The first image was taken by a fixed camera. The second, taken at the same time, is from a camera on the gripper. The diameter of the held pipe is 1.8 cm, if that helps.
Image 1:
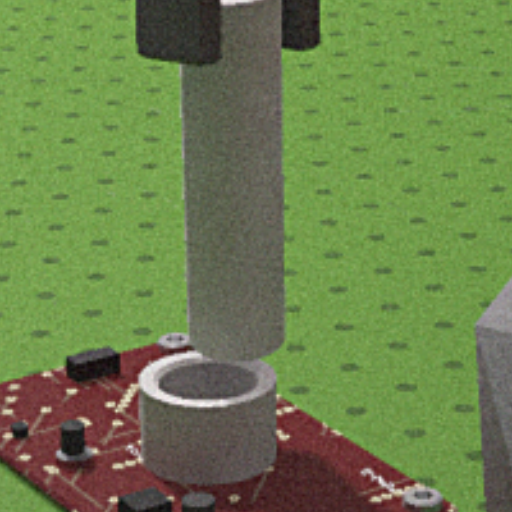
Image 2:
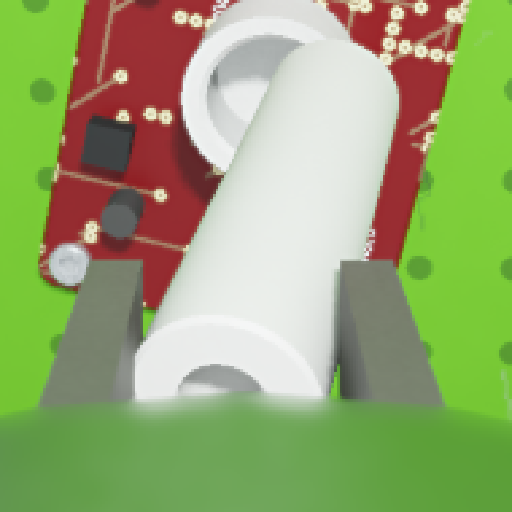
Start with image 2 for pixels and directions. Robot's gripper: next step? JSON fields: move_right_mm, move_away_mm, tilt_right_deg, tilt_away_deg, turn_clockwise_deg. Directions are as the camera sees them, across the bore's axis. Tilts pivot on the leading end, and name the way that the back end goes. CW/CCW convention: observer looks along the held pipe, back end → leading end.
{"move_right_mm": -8.8, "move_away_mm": 3.6, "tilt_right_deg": 5, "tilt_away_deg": -6, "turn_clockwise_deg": 0}
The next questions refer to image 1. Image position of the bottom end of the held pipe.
(236, 336)
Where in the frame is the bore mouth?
(208, 378)
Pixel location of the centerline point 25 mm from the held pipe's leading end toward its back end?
(234, 217)
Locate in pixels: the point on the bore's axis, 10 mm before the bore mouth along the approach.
(207, 327)
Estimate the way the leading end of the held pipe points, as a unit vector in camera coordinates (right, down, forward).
[-0.01, 0.90, 0.44]
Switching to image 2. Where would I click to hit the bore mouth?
(269, 102)
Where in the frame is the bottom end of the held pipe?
(333, 100)
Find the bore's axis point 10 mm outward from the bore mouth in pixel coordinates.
(263, 124)
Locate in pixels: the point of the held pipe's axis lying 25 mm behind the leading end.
(304, 180)
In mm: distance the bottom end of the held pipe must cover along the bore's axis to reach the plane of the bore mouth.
4.7 mm
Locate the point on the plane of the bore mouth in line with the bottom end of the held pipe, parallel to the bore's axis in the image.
(334, 90)
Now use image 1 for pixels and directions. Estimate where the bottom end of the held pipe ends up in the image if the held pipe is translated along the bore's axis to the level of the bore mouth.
(237, 360)
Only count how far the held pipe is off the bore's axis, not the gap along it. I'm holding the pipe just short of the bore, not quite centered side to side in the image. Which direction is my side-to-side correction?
Leftward.
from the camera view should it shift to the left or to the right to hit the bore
to the left
